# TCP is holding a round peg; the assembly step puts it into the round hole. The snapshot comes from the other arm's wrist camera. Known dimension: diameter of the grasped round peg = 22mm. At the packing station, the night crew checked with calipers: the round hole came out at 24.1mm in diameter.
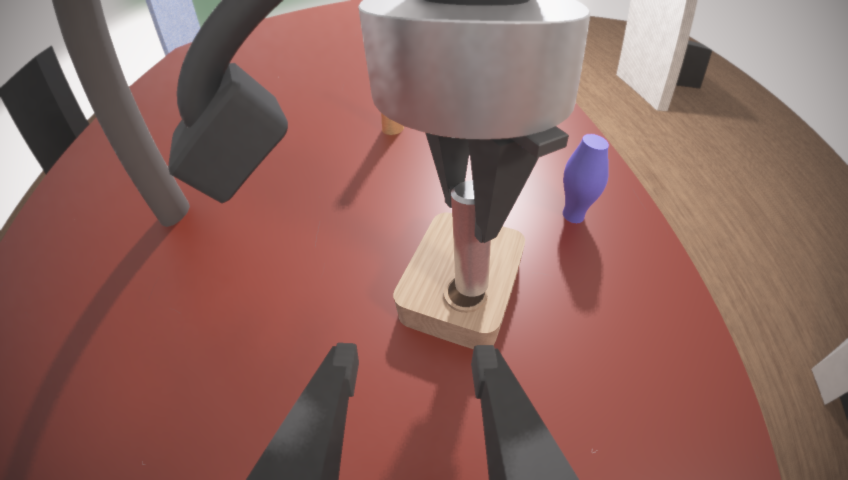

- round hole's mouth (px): (465, 290)
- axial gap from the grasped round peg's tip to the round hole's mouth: 3.4 mm
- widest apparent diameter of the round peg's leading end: 27 px
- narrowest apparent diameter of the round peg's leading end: 20 px
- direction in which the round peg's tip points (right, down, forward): [0.09, 0.76, 0.65]
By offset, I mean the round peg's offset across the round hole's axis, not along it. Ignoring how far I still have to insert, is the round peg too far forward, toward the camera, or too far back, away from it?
It's too far back.
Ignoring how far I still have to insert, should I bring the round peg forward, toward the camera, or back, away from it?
I should bring it forward.
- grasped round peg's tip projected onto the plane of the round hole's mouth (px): (471, 288)
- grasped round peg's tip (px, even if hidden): (471, 285)
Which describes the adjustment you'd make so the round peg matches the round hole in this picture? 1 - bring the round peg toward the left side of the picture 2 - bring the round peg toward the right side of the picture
1
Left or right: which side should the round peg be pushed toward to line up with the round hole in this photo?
left
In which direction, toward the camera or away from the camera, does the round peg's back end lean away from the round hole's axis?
away
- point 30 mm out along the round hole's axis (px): (467, 263)
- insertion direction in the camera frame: [0.06, 0.65, 0.76]
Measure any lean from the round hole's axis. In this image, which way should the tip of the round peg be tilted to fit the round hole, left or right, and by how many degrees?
Left, 2.9 degrees
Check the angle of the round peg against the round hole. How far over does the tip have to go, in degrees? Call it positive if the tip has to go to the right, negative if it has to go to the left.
-2.9°
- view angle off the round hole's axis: 32.6°
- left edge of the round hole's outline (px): (448, 289)
